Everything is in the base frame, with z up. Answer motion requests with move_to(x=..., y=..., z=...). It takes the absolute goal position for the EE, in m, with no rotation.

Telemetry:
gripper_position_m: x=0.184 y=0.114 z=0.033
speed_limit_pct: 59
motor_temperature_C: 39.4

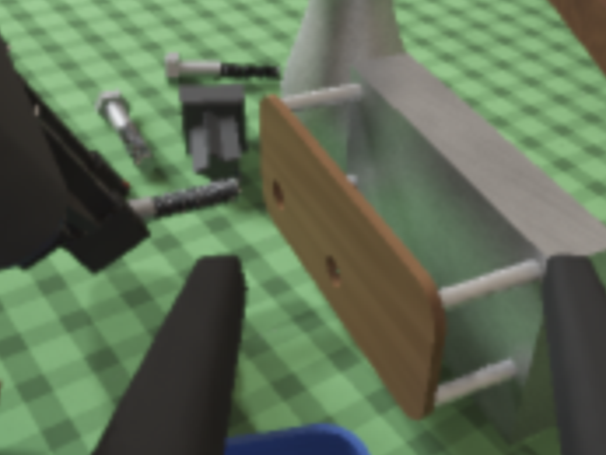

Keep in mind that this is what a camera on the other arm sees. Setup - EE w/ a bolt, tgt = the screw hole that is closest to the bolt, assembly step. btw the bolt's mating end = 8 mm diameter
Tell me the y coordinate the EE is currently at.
0.114
